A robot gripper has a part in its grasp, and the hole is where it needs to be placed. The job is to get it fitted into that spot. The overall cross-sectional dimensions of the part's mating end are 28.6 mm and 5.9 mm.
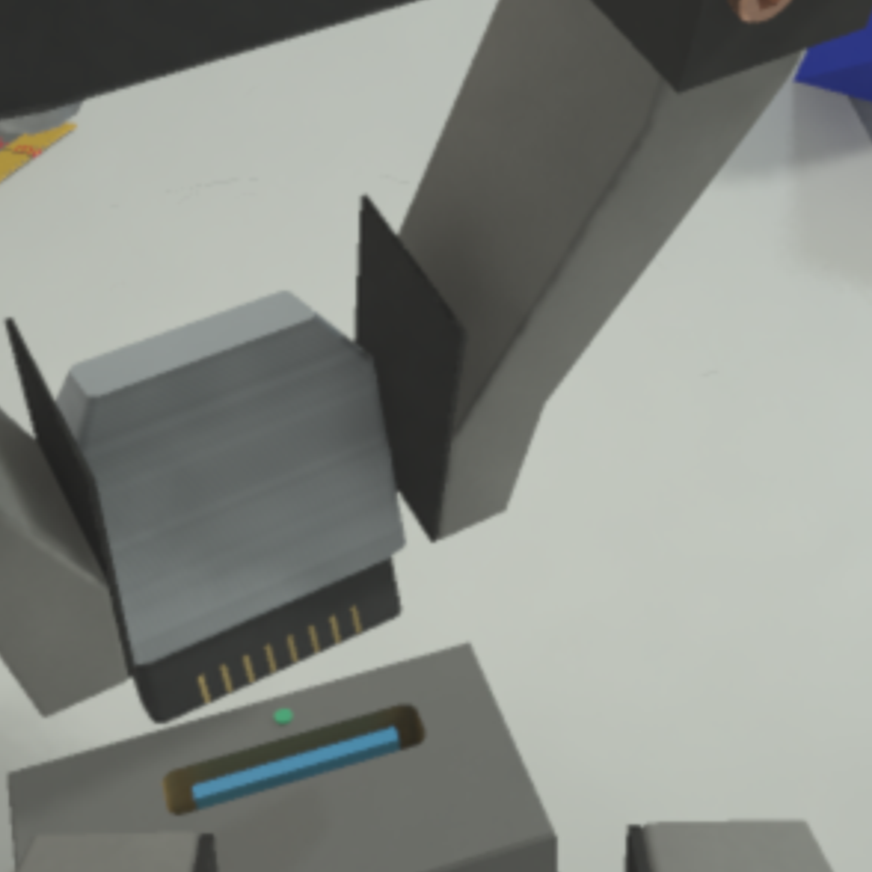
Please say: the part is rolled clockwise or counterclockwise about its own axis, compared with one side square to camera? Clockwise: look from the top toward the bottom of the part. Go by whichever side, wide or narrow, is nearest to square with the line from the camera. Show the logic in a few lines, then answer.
Across its bottom, its midline runs from [146, 713] to [394, 600]
Square to the camera, that would run from [139, 692] to [406, 618]
So it's rolled about 14° counterclockwise
Answer: Counterclockwise

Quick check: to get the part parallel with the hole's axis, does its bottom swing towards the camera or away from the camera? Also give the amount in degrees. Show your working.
Bottom at [274, 655]
30 mm back along its center line: [212, 412]
If it were straight, that would be at [225, 433]
The difference has a component of 25.6 px away from the camera
At about 6.52 px/mm, that's 25.6 / 6.52 = 3.9 mm
Its top leans asin(3.9 / 30) = 7° that way, so its bottom points towards the camera
Answer: Away, 7°

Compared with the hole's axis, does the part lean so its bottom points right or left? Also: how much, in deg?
Right, 2°

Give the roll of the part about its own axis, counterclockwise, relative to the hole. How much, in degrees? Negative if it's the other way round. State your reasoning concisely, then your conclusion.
Across its bottom, its midline runs from [146, 713] to [394, 600]
Matched to the hole, that would run from [139, 694] to [405, 616]
So it's rolled about 13° counterclockwise
Answer: 13

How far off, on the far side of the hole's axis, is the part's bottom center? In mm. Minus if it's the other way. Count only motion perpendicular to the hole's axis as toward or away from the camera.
2.6
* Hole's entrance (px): [295, 757]
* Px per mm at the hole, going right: 9.2
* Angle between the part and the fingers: 25°
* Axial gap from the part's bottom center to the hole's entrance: 13.8 mm
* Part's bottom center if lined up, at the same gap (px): [276, 673]
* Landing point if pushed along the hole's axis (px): [293, 739]
